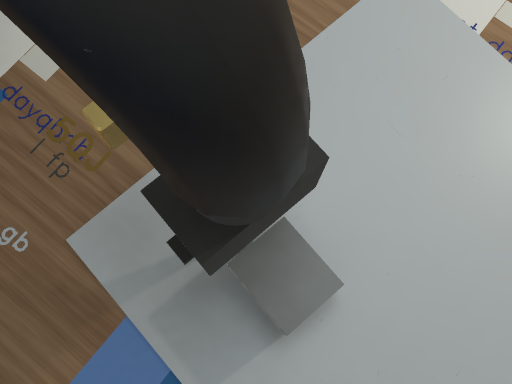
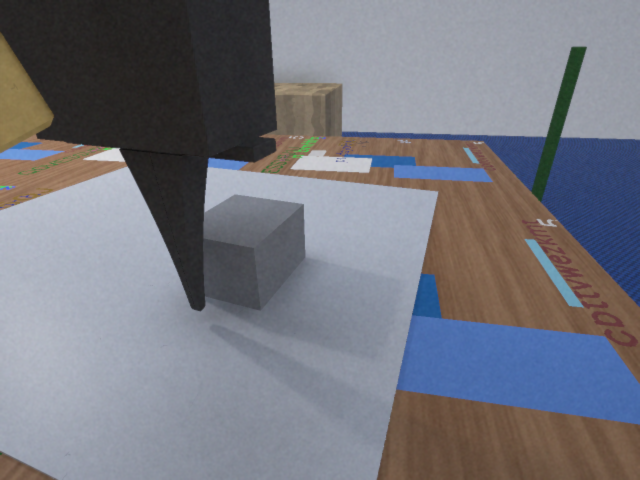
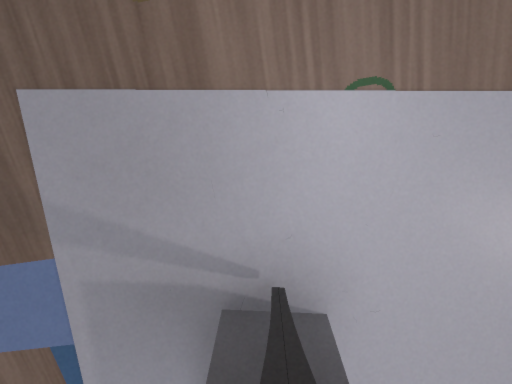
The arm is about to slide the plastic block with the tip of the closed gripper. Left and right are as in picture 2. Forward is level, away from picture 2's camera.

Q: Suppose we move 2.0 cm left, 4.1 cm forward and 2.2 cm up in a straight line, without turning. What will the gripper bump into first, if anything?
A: The plastic block
